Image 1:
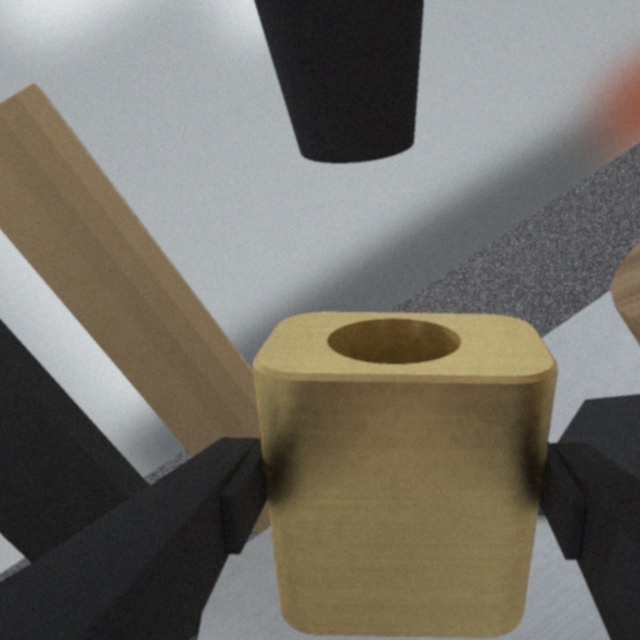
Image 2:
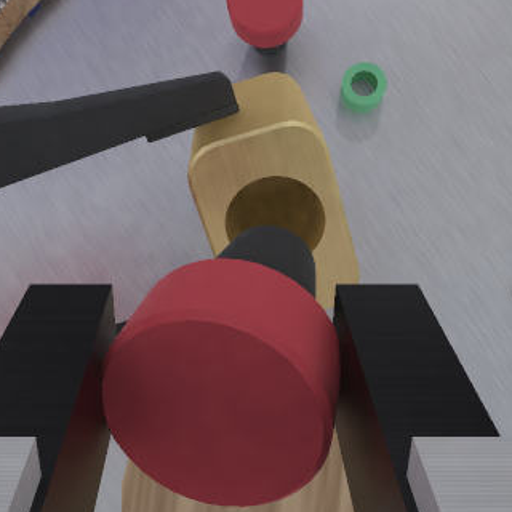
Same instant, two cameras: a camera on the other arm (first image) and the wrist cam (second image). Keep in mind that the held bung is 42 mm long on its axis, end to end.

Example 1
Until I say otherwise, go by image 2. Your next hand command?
Swing the held bung's tail end 14 degrees right and 3 degrees to the far side, pivoting on its tip. Shift the held bung 2.3 mm right and 5.2 mm to the far side. Then slide it straight in.
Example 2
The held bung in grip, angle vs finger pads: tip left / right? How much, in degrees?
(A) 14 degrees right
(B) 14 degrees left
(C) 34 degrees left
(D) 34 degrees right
A
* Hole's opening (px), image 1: (394, 338)
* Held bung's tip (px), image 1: (357, 146)
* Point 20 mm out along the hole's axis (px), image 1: (395, 216)
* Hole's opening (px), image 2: (275, 223)
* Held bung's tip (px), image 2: (270, 266)
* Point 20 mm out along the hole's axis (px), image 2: (282, 264)
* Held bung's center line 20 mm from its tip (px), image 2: (246, 324)
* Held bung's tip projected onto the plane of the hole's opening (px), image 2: (261, 203)
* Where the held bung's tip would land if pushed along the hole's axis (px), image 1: (361, 341)
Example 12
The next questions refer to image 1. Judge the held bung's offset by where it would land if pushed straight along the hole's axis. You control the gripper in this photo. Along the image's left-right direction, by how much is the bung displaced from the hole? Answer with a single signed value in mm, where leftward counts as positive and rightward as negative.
+5.6 mm
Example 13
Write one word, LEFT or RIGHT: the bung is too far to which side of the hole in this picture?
LEFT
